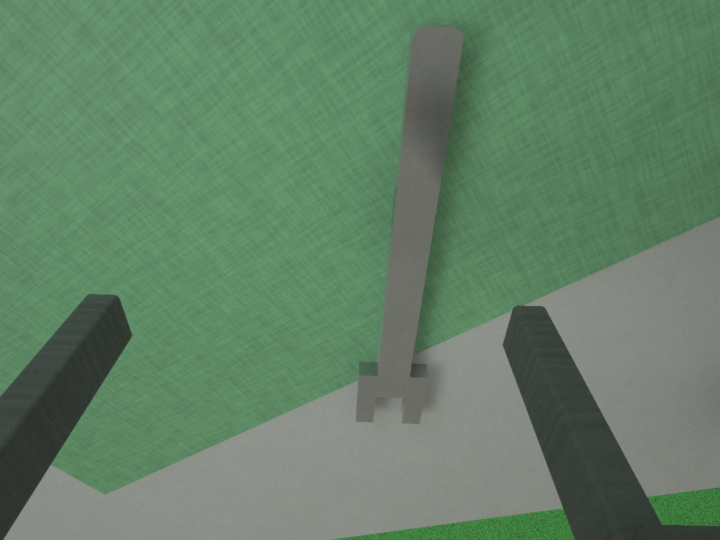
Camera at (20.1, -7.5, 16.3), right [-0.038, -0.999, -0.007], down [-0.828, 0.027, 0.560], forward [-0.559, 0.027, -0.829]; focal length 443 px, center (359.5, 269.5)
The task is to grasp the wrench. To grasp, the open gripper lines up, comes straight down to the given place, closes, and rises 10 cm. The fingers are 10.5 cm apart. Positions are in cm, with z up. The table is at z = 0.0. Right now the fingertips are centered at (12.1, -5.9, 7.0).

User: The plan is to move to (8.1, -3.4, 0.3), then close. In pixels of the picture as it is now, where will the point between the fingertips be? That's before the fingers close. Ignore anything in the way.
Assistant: (283, 294)

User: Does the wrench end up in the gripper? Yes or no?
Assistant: No
